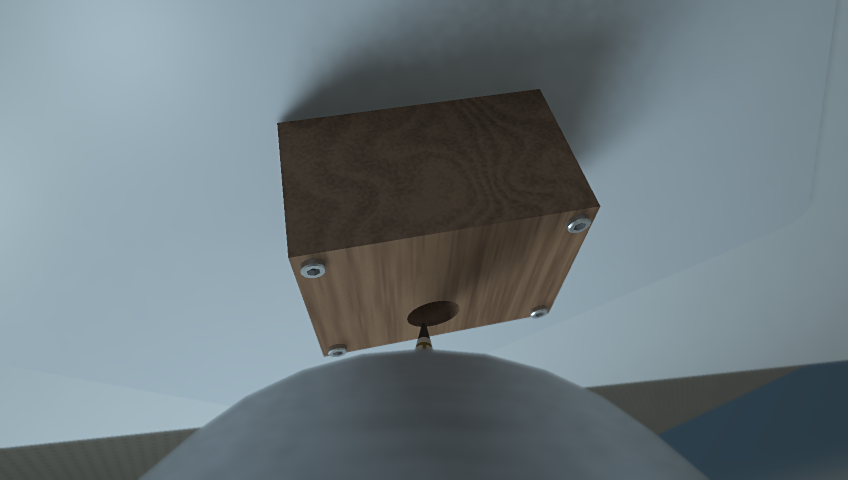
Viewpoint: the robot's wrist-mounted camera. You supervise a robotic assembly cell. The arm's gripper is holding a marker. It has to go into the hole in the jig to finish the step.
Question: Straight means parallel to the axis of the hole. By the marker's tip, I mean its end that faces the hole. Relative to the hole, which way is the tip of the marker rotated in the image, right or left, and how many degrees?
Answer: Right, 10 degrees
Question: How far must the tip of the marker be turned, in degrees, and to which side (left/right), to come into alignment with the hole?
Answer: 10 degrees, left
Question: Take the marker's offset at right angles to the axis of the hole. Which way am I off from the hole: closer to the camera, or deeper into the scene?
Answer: Deeper into the scene.
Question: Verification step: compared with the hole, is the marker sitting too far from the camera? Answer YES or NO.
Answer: YES
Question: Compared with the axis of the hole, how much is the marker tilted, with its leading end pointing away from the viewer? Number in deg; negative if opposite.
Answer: 19
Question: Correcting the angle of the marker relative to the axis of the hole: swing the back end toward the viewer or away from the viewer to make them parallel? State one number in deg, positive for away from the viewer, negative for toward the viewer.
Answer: 19
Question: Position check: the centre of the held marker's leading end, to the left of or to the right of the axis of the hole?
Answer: Left
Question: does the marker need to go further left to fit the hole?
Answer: no
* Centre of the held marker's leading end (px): (423, 324)
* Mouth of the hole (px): (433, 314)
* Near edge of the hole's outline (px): (430, 302)
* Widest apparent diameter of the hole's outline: 54 px
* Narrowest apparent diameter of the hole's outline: 23 px
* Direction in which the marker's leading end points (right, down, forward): [0.00, -0.62, 0.78]
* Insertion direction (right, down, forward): [-0.21, -0.81, 0.55]
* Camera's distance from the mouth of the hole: 18.2 cm
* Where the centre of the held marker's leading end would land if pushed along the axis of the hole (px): (423, 320)
